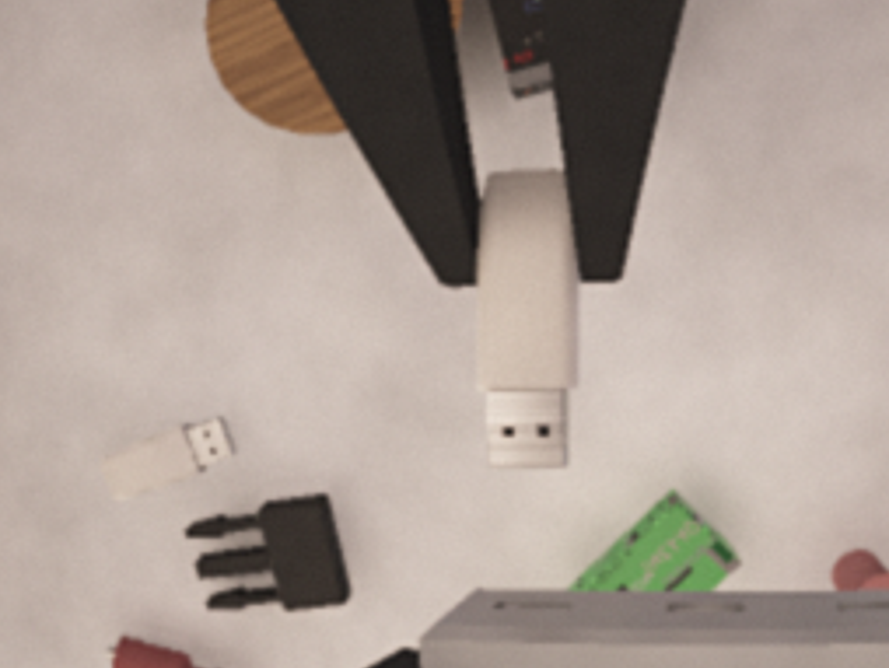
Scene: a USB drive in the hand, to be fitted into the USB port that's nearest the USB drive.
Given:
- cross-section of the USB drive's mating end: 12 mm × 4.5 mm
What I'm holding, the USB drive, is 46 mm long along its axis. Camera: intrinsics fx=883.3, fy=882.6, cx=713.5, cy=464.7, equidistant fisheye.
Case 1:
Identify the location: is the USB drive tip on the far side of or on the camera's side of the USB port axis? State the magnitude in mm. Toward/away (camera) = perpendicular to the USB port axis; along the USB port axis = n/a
Unclear from this view: probably between 8.0 mm to the camera's side and 2.0 mm to the far side. A closer look or another angle would help.
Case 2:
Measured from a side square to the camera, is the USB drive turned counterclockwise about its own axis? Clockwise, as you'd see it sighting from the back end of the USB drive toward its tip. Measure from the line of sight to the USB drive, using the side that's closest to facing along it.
no
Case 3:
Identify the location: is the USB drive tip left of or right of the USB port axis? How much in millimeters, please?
0.0 mm
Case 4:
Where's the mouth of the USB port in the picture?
(533, 605)
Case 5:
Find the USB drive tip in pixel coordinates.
(529, 467)
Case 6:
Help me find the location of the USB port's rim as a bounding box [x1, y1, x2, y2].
[492, 601, 573, 610]
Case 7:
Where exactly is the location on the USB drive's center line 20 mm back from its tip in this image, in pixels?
(528, 338)
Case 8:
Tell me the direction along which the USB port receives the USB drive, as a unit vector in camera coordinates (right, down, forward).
[0.00, 1.00, 0.08]
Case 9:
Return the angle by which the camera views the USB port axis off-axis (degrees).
76
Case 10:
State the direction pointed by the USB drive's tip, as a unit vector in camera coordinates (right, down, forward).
[0.00, 1.00, 0.08]
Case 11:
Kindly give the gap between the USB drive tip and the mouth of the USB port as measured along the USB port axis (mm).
21.9
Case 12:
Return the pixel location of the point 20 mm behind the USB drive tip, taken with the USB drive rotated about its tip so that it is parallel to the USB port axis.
(528, 338)
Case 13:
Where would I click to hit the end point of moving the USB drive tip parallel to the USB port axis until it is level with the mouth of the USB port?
(533, 605)
